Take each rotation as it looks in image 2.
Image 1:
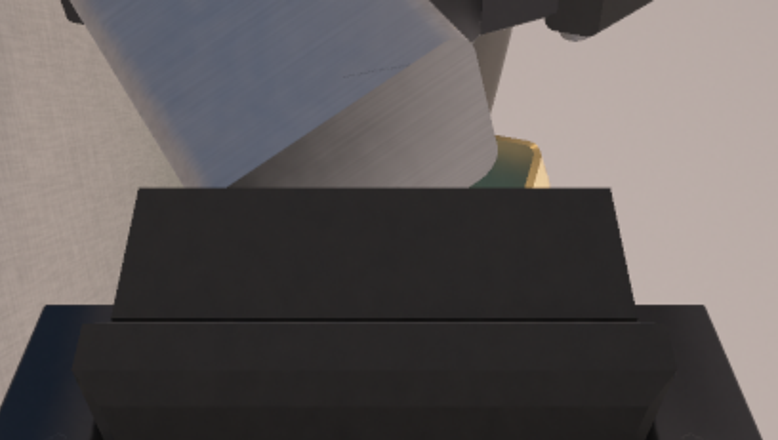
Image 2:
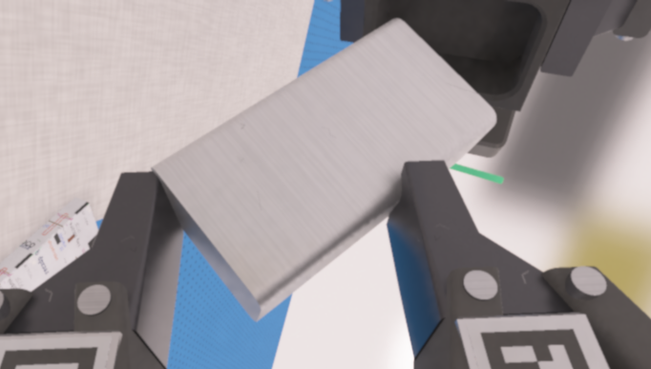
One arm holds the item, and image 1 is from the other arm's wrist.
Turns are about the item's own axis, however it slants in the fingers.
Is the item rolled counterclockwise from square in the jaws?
No
